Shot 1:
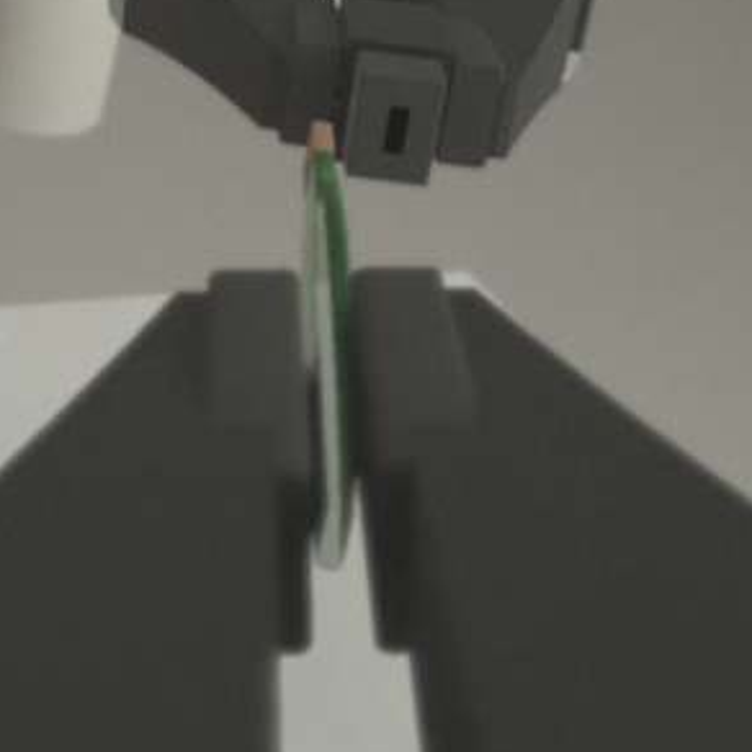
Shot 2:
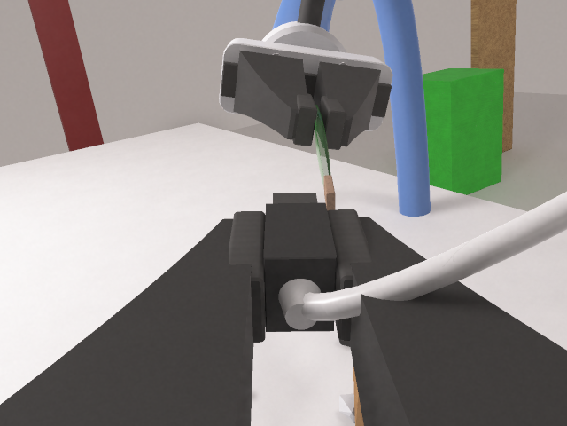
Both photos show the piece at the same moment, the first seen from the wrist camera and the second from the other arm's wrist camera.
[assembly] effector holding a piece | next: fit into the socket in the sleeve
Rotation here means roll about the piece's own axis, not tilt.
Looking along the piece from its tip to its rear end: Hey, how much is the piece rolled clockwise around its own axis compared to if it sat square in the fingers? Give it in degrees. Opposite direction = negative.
-12
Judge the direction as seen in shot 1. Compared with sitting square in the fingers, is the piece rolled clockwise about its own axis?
yes
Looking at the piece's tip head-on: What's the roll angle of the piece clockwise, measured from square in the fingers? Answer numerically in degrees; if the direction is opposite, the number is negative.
-12
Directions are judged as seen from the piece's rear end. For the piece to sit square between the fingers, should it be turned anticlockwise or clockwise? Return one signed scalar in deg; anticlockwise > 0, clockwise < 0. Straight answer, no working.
12
